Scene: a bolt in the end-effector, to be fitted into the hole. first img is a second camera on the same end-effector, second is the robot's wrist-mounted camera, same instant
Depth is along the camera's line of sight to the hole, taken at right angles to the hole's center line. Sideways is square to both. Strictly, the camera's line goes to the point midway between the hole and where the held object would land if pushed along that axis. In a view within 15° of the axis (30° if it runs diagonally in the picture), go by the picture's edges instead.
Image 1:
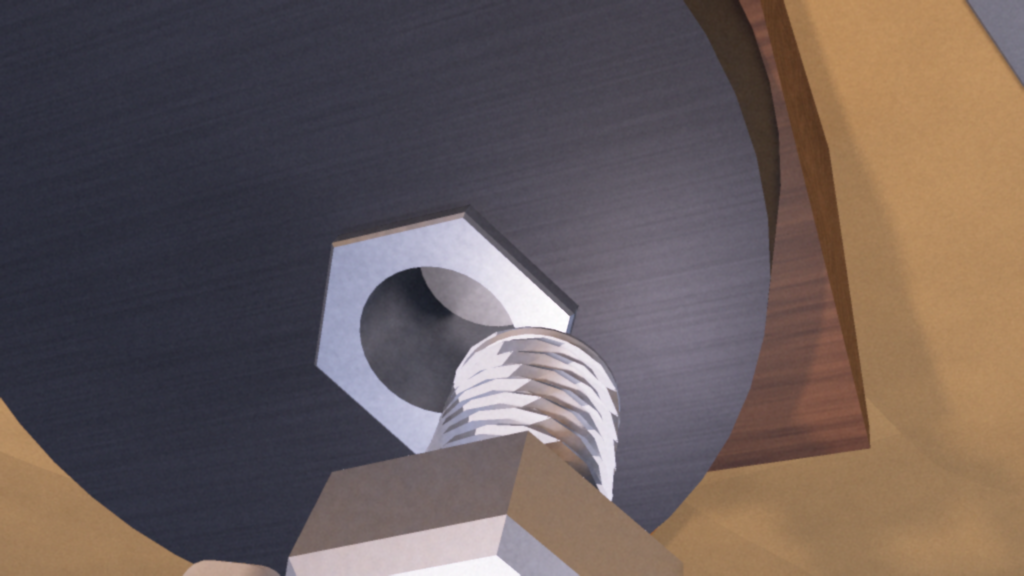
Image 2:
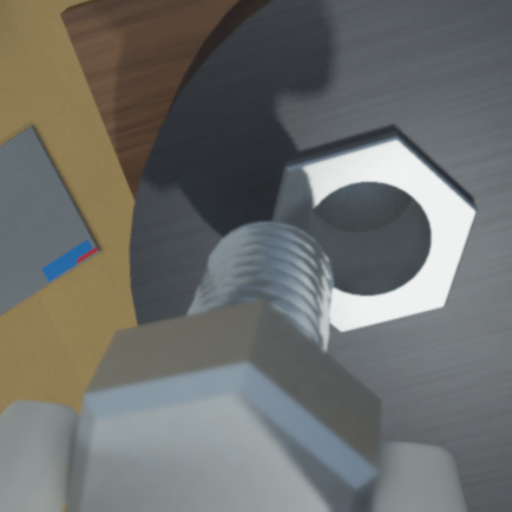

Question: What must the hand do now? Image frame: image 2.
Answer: Tilt the bolt's back end 5.2 degrees right, pivoting on its tip. Shift the bolt 0.012 m right. Then slide it straight in.
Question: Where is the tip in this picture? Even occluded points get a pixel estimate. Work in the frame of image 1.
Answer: (537, 398)
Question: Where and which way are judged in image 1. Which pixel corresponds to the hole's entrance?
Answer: (438, 342)
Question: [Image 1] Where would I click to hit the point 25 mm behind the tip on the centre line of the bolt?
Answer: (495, 562)
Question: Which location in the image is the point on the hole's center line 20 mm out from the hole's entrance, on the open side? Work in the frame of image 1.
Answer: (373, 447)
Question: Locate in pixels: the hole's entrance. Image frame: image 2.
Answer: (367, 240)
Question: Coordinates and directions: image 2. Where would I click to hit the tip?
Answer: (270, 276)
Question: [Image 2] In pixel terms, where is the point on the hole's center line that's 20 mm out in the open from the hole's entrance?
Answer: (379, 317)
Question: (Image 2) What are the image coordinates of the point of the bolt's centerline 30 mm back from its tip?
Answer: (231, 431)
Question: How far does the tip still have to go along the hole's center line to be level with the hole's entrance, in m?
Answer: 0.010 m
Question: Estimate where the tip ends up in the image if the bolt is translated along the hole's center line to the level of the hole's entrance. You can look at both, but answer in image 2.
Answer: (273, 241)
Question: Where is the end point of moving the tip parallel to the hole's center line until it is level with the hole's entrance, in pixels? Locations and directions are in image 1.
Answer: (558, 350)
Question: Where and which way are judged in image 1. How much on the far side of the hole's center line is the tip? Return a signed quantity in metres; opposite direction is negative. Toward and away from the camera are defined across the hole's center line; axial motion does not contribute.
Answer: -0.006
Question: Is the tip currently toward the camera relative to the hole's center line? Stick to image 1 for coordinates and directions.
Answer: Yes
